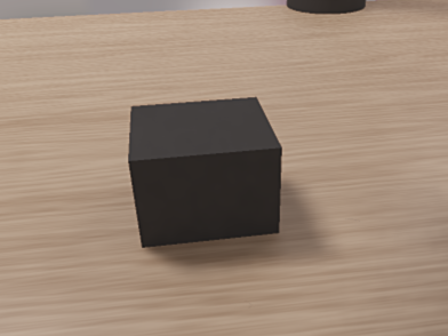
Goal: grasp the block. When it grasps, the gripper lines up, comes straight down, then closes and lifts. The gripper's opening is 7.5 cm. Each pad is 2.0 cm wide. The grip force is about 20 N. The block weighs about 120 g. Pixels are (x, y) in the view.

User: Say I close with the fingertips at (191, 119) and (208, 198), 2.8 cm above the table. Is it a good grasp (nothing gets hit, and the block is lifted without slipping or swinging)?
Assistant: Yes
